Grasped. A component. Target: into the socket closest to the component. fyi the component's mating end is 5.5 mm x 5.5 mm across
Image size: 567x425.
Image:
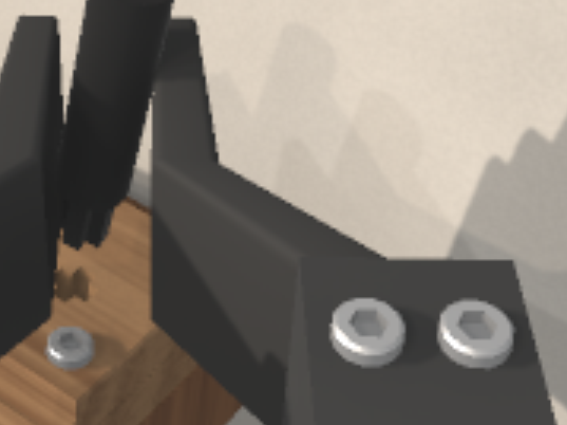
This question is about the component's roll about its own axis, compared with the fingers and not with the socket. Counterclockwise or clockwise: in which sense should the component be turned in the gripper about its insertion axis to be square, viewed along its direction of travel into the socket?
Counterclockwise
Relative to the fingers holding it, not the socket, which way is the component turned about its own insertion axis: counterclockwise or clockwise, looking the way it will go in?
Clockwise
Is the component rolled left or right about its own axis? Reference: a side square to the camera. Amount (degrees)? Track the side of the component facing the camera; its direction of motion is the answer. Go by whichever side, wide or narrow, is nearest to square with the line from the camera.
Left, 20 degrees
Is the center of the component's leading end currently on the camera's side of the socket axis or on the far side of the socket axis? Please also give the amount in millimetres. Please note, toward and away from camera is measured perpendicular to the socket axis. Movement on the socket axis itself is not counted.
Camera's side, 6.3 mm
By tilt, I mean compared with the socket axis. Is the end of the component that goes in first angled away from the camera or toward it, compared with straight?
away
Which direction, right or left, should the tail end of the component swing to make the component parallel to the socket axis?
Left
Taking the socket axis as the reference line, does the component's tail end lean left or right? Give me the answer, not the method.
Right
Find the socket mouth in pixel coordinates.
(73, 284)
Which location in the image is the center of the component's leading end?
(81, 232)
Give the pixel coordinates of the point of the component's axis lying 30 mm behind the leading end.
(124, 26)
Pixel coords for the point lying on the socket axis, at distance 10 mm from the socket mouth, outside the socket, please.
(76, 222)
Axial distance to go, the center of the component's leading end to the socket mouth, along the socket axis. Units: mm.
14.2 mm
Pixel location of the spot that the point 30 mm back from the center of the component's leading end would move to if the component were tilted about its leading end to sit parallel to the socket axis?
(95, 5)
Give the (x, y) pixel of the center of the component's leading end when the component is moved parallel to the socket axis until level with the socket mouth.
(76, 322)
